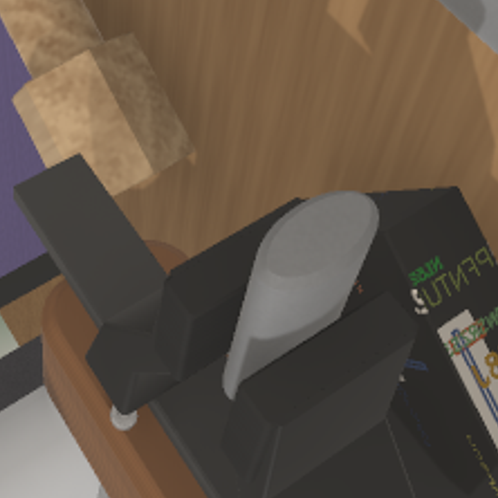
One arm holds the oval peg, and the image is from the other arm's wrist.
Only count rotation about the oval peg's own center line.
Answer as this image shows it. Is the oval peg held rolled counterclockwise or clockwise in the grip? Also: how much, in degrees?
5 degrees counterclockwise
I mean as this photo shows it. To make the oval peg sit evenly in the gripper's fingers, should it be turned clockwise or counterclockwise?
clockwise
